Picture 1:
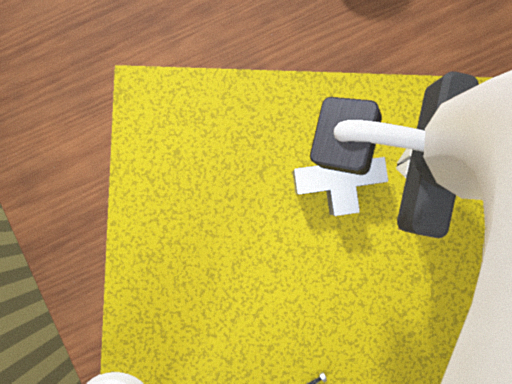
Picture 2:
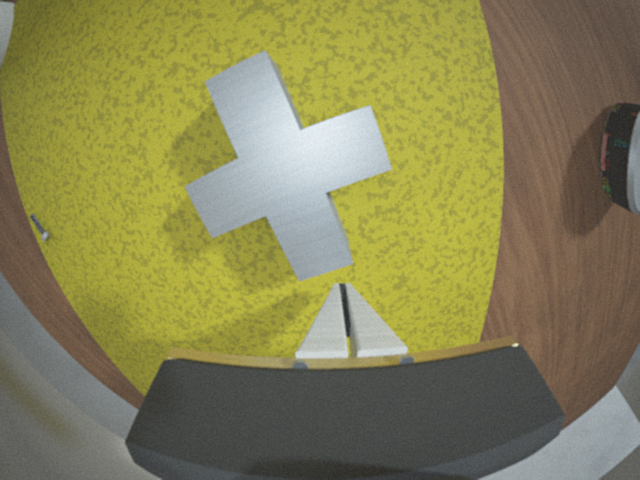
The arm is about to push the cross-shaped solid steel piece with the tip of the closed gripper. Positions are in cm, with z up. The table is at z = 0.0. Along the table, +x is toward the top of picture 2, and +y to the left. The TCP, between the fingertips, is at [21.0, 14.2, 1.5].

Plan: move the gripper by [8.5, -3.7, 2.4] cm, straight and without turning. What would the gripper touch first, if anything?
The cross-shaped solid steel piece

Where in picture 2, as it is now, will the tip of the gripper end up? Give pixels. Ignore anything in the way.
[462, 116]

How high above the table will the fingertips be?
3.9 cm
